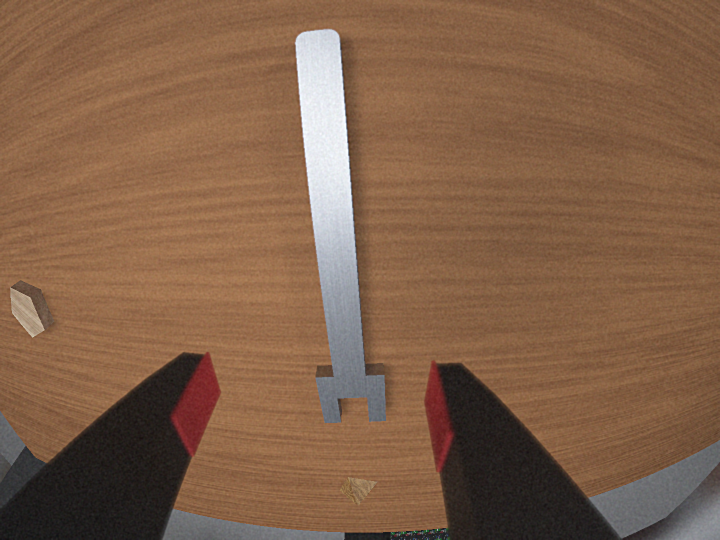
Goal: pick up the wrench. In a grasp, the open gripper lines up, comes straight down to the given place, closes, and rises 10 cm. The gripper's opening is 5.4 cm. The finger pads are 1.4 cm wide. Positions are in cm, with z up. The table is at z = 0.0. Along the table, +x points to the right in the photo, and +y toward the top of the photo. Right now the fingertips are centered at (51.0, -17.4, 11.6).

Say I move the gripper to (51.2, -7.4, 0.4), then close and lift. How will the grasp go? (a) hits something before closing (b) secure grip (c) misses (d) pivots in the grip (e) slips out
d
